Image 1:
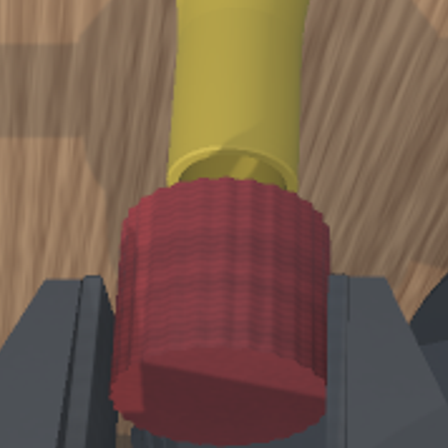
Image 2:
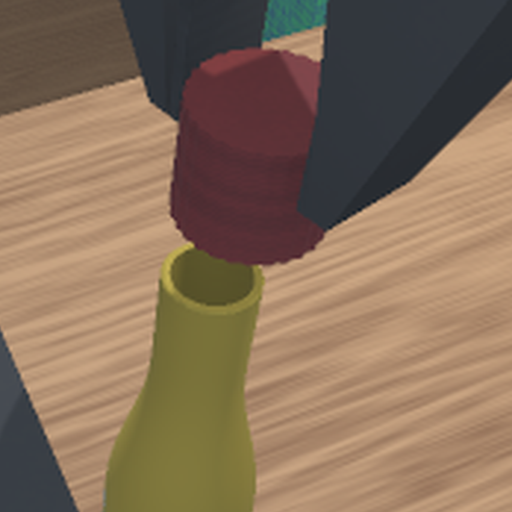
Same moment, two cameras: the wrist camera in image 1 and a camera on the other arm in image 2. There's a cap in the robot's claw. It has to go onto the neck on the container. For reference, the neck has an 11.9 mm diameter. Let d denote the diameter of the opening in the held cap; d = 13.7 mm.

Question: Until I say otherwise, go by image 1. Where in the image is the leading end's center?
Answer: (225, 236)

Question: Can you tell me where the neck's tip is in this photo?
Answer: (232, 186)

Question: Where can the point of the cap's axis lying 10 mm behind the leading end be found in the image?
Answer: (222, 339)

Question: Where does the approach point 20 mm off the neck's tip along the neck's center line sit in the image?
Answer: (222, 382)

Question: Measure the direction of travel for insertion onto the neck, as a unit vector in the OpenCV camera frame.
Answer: [0.02, -0.86, 0.51]

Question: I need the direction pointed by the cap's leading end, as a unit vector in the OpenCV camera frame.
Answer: [0.00, -0.86, 0.50]

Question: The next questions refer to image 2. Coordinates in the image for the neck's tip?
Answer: (212, 275)

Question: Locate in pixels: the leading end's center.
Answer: (248, 209)

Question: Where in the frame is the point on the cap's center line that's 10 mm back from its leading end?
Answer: (261, 141)

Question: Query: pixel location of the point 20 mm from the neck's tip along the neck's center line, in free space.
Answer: (233, 140)

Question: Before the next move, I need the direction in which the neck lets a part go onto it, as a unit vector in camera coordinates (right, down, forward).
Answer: [0.03, 0.70, 0.71]

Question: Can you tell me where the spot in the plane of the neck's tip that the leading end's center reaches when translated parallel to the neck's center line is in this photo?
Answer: (239, 260)

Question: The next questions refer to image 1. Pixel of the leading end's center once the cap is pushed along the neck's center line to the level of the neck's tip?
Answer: (230, 159)

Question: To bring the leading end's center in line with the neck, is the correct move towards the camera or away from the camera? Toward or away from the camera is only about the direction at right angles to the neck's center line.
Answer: away

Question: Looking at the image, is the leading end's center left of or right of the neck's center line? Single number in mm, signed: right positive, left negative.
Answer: -0.3

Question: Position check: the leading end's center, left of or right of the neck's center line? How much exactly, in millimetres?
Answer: 0.3 mm left

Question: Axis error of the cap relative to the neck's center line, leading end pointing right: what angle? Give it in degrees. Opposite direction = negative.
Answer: -1

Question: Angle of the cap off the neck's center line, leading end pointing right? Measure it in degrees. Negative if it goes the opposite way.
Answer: -1

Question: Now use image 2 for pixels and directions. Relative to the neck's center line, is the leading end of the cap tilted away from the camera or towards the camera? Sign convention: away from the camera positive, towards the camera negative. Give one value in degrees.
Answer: 1

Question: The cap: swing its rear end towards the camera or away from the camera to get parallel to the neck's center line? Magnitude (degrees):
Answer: 1° away
